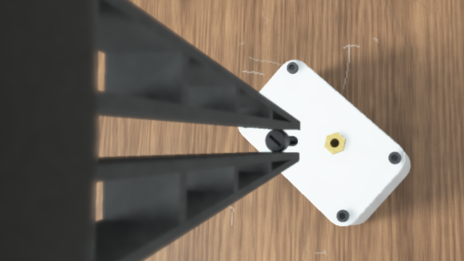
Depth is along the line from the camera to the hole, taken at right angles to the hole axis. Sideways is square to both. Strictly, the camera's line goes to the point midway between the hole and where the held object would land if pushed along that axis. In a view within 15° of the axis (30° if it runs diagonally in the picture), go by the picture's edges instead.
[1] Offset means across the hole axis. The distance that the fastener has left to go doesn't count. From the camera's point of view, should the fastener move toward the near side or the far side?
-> Toward the near side.
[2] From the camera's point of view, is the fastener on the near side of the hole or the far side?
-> The far side.
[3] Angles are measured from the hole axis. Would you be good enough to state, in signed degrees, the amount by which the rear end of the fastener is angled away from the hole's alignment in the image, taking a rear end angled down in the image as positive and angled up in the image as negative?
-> +7°
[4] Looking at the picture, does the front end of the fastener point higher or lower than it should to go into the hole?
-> higher
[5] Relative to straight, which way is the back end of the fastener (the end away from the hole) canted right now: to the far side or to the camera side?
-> Camera side
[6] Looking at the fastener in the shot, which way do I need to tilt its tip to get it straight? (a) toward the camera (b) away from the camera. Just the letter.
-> a
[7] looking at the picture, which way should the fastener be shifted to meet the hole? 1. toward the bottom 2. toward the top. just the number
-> 2
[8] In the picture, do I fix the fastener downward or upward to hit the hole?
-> Fix it upward in the picture.
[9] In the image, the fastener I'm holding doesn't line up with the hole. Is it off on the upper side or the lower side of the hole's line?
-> lower
